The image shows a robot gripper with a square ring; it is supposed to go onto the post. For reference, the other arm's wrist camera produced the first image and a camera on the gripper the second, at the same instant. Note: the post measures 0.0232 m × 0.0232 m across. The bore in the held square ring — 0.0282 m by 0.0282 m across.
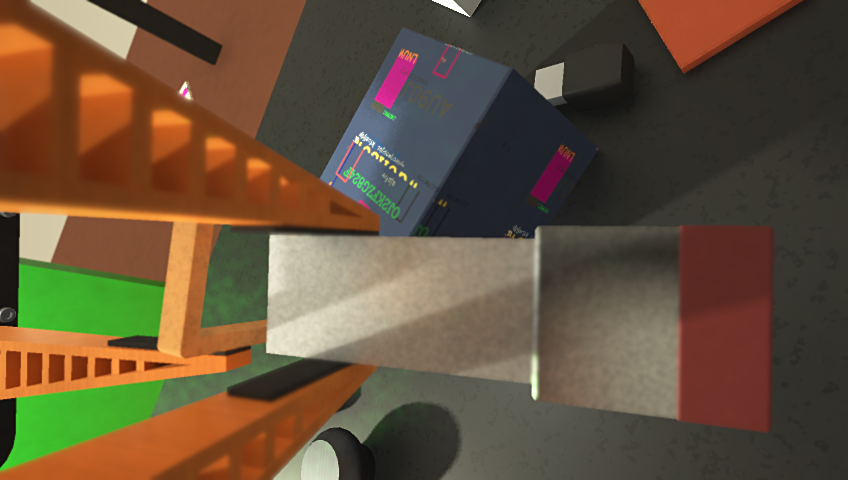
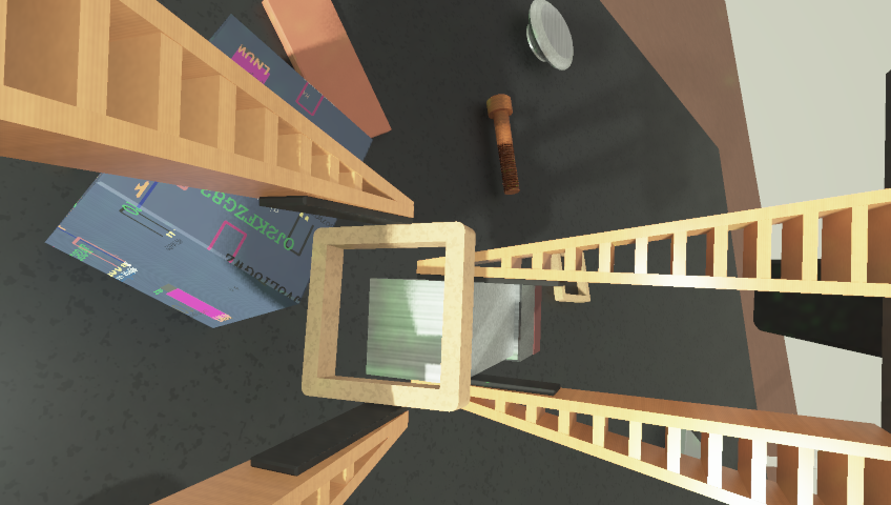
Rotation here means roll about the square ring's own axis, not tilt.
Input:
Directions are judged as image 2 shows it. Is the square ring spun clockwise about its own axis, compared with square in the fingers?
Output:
no

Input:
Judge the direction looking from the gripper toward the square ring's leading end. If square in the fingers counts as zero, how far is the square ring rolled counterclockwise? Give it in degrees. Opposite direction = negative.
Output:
2

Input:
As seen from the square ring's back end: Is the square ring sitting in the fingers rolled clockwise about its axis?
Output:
no

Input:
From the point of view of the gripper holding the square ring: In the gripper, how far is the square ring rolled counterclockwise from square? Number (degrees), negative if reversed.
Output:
2
